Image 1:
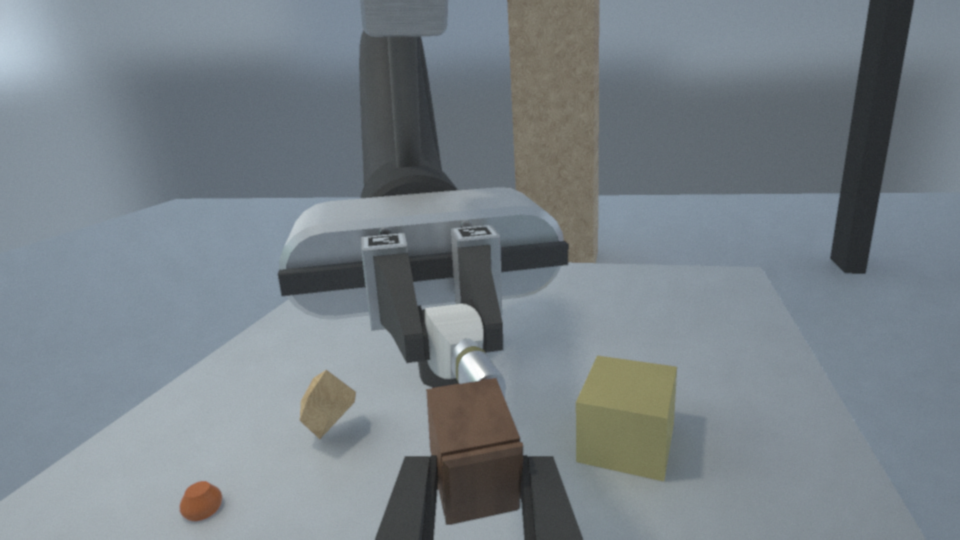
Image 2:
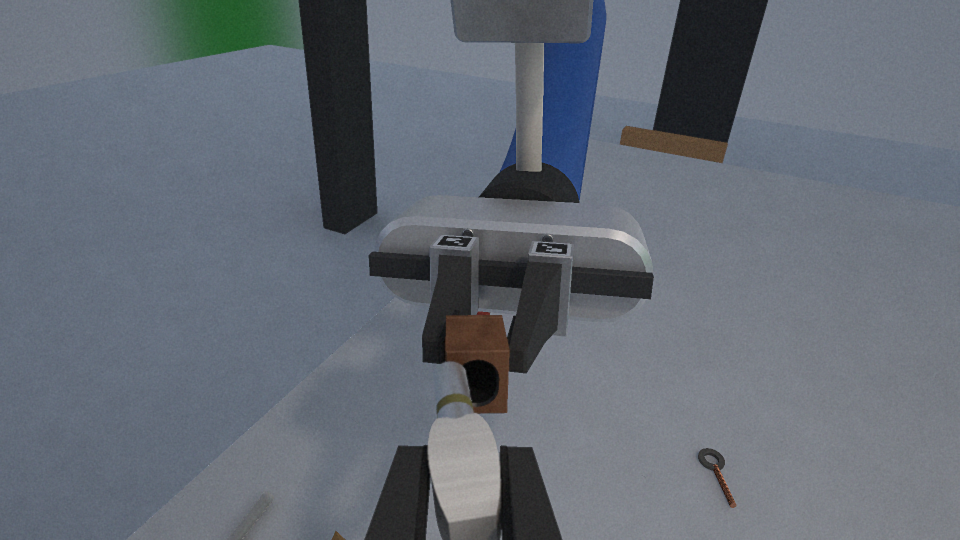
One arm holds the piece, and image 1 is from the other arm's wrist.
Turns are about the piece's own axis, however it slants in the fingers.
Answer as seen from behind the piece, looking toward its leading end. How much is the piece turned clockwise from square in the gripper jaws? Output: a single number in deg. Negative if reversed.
-3.6
